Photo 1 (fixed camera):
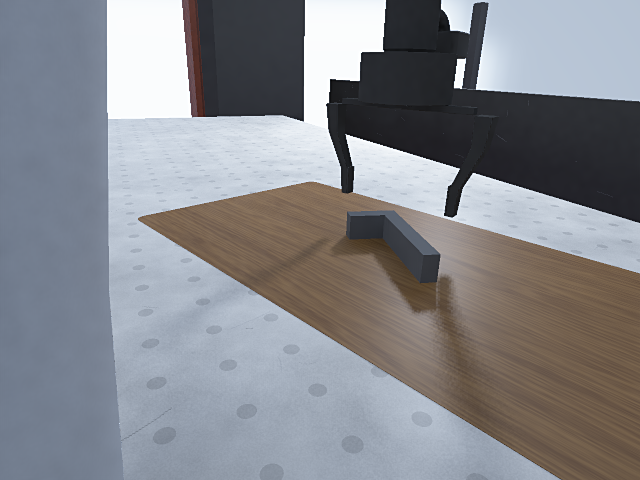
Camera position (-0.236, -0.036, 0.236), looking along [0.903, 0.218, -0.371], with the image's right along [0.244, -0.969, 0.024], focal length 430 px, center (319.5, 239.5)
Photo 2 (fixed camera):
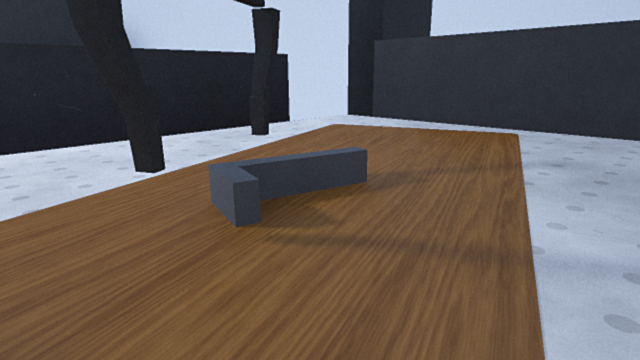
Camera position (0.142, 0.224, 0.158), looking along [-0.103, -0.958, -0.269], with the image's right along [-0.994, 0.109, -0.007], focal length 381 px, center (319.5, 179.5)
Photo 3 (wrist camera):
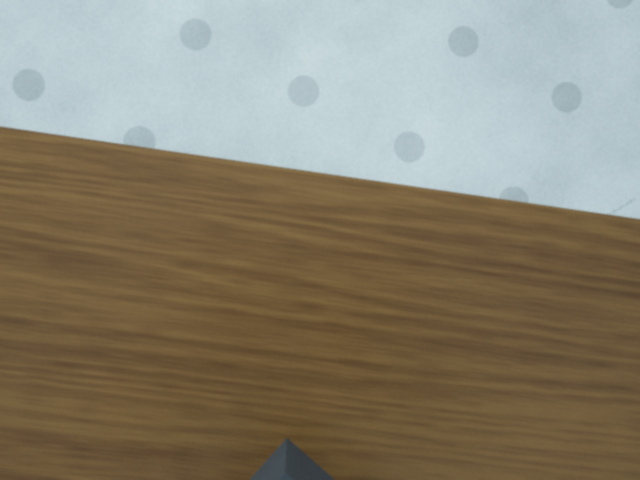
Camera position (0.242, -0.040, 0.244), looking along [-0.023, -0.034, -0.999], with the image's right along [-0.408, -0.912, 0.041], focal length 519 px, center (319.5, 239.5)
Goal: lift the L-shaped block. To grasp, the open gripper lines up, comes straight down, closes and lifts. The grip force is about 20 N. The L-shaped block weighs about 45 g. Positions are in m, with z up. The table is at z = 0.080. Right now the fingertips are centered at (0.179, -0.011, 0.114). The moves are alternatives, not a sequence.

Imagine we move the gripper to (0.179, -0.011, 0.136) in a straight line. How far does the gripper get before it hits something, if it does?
All the way

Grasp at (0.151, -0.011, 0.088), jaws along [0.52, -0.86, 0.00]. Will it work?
Yes

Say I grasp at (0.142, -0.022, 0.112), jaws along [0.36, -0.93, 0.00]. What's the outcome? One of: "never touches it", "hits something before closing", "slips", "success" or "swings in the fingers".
never touches it

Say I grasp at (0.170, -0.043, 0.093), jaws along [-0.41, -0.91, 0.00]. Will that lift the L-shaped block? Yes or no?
No

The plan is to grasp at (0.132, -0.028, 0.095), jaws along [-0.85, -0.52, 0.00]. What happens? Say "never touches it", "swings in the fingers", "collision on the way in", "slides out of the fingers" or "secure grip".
collision on the way in

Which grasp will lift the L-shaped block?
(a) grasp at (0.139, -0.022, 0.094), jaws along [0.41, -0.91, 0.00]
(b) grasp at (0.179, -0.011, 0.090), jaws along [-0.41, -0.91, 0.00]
(a)
